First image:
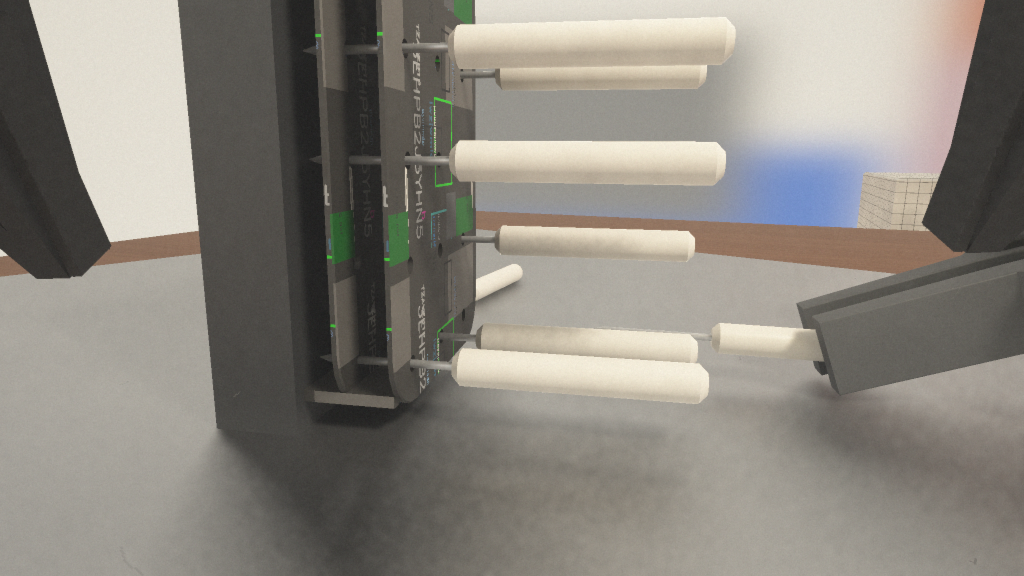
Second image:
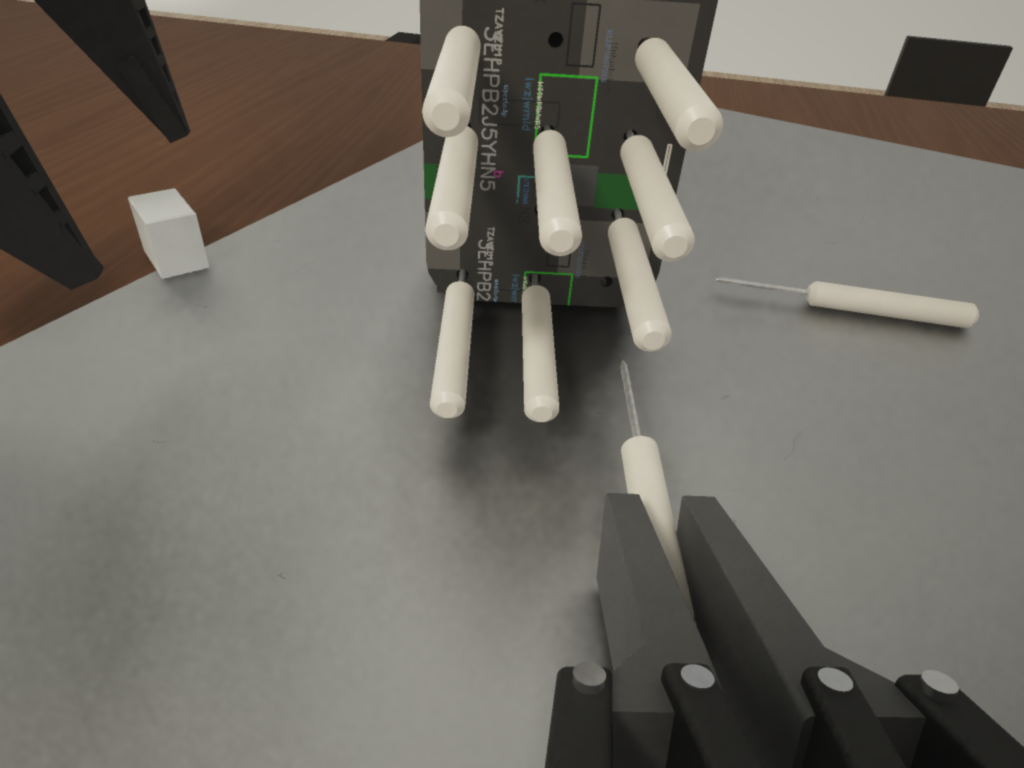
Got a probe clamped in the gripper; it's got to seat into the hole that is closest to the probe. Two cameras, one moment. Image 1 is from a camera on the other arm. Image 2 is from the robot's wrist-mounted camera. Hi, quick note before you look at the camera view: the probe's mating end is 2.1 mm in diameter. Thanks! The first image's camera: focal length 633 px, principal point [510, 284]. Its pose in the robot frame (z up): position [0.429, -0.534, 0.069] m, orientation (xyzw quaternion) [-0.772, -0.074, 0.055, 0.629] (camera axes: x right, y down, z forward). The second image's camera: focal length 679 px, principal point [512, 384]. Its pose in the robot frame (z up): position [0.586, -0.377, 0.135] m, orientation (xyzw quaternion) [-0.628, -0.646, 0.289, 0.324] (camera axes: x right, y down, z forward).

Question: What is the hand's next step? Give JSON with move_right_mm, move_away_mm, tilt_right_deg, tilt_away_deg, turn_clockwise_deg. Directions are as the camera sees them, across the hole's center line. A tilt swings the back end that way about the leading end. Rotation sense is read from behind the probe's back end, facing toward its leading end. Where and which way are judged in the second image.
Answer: {"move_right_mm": 0.3, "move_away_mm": -2.3, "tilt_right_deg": 1, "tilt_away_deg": -1, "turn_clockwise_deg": 0}
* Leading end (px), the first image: [593, 328]
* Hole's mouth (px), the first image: [463, 314]
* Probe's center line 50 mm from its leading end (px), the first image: [757, 340]
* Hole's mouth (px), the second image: [606, 281]
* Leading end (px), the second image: [622, 359]
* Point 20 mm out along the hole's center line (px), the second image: [613, 312]
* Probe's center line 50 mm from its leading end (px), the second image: [645, 482]
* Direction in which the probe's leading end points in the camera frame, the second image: [0.01, -0.63, 0.77]
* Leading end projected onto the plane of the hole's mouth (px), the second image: [607, 287]
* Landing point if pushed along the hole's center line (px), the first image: [463, 321]

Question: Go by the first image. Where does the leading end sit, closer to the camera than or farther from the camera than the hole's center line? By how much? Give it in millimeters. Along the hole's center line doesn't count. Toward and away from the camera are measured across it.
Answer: Farther, 1.0 mm
